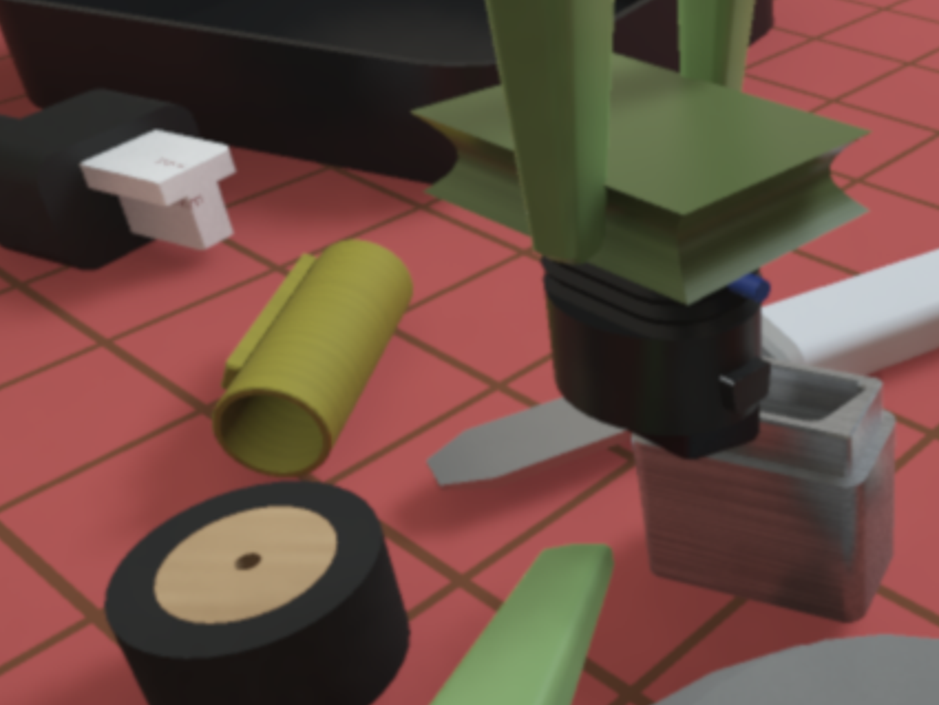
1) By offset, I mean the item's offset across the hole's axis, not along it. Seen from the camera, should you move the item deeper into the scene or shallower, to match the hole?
Deeper
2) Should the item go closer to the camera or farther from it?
Farther
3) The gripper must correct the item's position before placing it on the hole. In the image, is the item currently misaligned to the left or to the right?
To the left
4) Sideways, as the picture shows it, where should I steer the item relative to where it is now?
Further right
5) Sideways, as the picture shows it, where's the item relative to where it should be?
Too far left
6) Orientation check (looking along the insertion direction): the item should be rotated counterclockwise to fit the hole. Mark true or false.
True
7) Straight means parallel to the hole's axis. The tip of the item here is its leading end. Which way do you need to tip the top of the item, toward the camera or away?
toward
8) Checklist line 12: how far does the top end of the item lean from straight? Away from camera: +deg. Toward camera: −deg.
2.6°
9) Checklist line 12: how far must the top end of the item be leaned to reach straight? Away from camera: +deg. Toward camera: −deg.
-2.6°
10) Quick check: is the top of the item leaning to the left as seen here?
No.
